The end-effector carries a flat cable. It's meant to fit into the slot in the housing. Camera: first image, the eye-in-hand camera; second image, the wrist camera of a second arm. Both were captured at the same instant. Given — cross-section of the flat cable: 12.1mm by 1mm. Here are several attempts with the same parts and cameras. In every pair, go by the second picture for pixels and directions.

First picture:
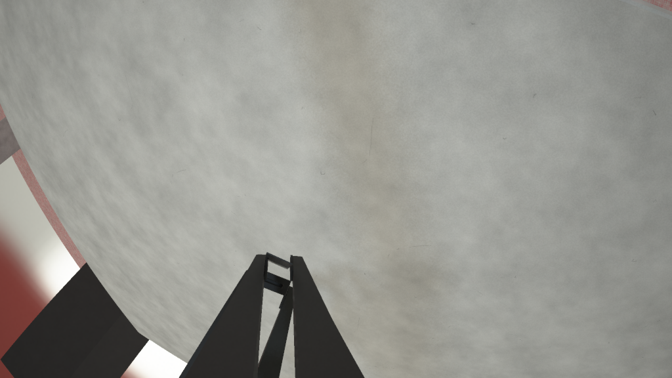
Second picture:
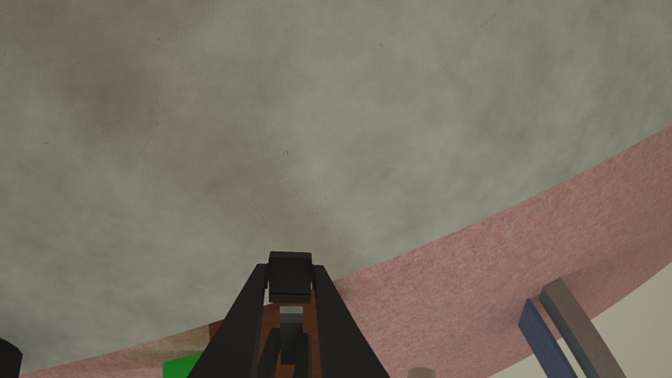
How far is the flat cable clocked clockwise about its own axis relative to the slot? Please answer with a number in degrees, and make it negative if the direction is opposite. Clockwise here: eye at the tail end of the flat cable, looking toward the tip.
2

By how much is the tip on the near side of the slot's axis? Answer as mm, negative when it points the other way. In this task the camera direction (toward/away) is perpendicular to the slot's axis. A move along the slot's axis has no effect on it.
-9.8

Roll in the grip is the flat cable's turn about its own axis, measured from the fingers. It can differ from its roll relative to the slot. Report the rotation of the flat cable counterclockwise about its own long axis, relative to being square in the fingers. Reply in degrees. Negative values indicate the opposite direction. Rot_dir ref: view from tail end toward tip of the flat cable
-22

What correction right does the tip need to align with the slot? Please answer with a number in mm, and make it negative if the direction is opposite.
-0.9

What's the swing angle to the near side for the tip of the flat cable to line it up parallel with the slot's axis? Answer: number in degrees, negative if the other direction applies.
0

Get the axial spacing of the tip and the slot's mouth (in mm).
10.1

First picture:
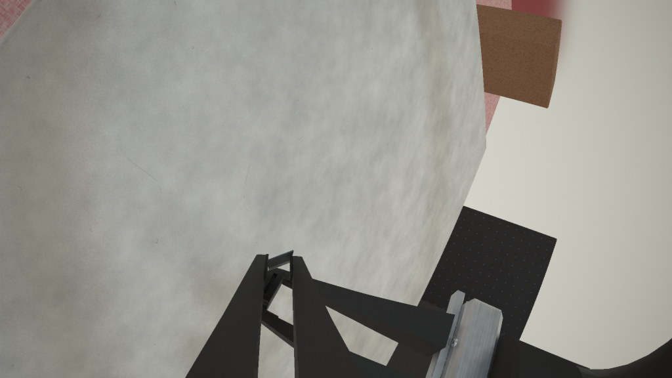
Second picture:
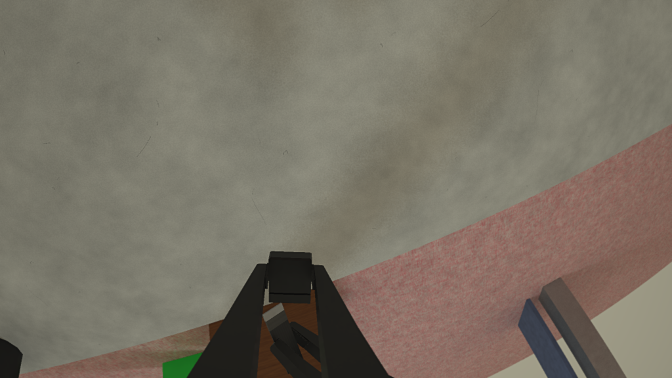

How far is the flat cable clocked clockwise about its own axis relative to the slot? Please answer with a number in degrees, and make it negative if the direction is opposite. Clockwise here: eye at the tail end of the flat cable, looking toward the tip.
40

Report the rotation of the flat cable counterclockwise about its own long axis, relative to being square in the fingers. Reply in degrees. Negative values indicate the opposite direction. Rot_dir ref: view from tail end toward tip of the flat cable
24

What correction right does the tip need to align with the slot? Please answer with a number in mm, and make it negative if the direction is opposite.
8.8

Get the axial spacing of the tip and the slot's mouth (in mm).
6.0

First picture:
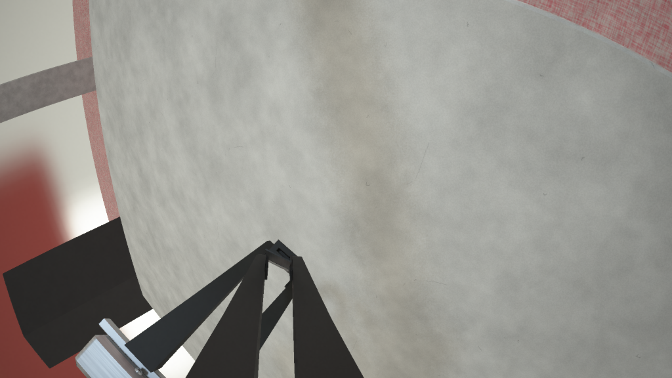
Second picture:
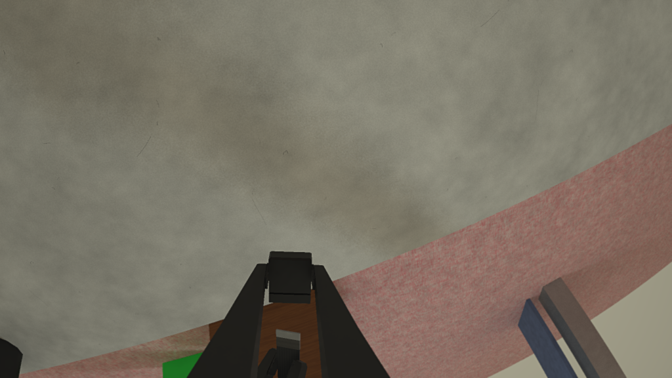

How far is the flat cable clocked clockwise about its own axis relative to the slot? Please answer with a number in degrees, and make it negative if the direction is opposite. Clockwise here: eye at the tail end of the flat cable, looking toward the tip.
-15

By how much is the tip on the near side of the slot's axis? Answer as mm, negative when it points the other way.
7.9

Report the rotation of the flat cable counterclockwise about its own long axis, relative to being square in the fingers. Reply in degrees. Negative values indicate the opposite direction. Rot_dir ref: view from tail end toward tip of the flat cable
-24

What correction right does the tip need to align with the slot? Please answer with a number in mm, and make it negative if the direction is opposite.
0.7

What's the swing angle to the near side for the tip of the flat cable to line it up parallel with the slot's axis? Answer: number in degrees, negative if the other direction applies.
0

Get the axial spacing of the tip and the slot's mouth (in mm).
14.2
